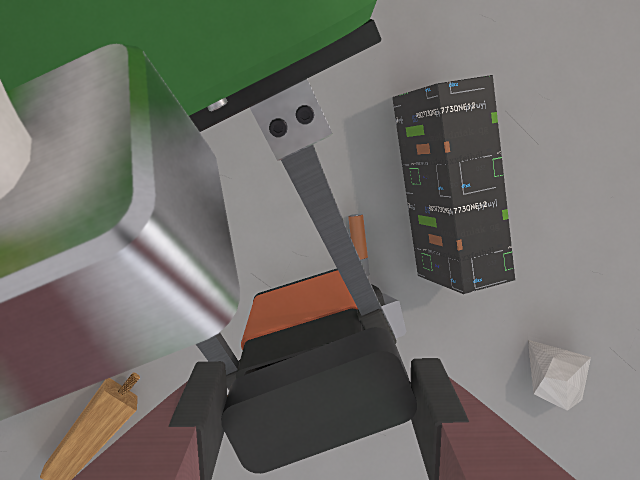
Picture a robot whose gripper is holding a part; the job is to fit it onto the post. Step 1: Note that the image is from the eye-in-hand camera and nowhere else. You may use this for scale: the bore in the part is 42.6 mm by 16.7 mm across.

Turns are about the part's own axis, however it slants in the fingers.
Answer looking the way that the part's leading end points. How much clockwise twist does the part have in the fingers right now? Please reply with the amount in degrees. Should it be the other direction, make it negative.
-21
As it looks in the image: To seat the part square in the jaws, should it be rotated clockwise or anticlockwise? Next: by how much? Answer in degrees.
clockwise, 21°
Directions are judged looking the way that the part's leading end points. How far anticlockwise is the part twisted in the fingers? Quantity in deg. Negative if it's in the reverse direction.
21
